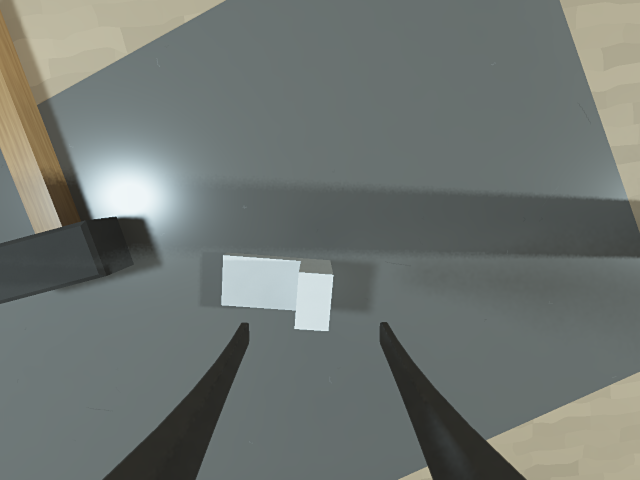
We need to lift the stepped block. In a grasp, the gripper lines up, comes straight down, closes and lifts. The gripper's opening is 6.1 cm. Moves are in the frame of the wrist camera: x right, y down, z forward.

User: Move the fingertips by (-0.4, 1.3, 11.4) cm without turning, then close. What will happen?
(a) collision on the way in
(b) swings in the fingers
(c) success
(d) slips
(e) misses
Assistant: c

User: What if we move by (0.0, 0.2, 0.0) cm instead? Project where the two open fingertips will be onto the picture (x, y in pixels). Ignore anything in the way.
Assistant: (249, 336) and (379, 336)

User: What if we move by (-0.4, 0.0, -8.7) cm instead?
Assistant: (135, 456) and (440, 453)

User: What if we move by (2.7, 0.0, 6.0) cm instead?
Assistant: (310, 305) and (403, 305)
